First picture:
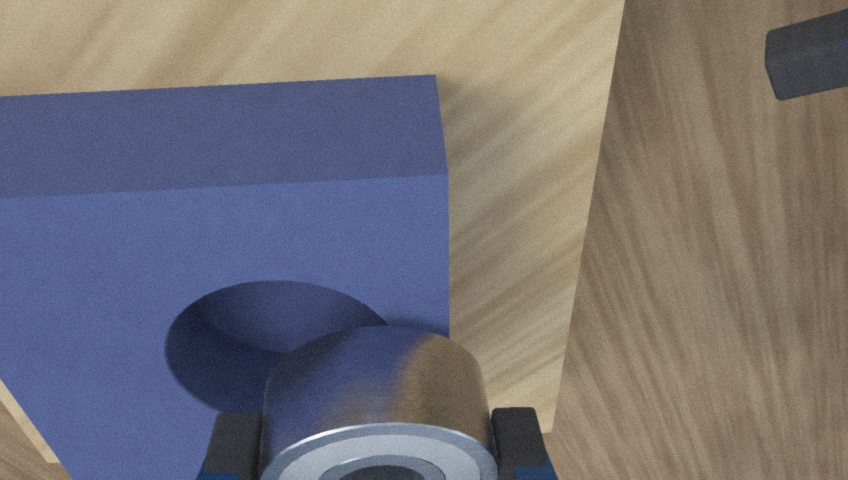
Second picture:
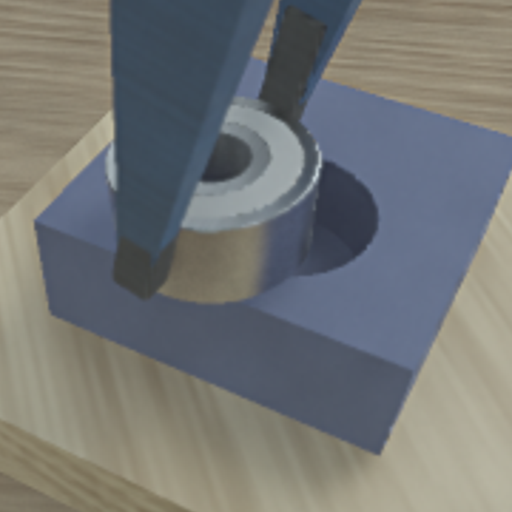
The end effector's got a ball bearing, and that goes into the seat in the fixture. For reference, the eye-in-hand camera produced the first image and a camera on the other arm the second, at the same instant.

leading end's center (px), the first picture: (375, 393)
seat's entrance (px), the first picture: (285, 362)
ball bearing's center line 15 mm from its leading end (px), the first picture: (379, 465)
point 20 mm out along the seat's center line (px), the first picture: (273, 459)
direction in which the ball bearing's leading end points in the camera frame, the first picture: [-0.09, -0.70, 0.71]
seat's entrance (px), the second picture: (281, 208)
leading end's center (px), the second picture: (213, 231)
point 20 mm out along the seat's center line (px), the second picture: (293, 130)
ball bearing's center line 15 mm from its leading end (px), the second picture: (212, 173)
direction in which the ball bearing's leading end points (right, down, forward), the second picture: [0.05, 0.57, 0.82]
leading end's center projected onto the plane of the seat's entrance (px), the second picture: (213, 237)
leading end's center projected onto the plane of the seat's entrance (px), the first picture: (375, 385)

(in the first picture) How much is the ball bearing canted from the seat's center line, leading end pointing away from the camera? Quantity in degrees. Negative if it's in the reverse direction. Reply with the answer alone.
-3

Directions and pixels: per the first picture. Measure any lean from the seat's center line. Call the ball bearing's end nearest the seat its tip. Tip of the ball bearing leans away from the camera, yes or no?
No

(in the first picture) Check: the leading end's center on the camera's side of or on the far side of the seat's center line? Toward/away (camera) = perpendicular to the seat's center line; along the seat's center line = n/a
far side

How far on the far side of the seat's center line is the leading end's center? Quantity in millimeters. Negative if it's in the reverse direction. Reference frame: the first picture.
7

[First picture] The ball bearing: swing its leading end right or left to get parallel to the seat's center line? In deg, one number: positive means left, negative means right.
-3

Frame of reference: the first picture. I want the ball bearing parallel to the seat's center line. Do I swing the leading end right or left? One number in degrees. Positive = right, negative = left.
3

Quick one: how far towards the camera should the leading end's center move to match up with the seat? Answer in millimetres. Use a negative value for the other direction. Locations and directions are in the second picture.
-12

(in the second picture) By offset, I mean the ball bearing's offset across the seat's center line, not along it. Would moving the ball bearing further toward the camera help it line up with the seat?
No
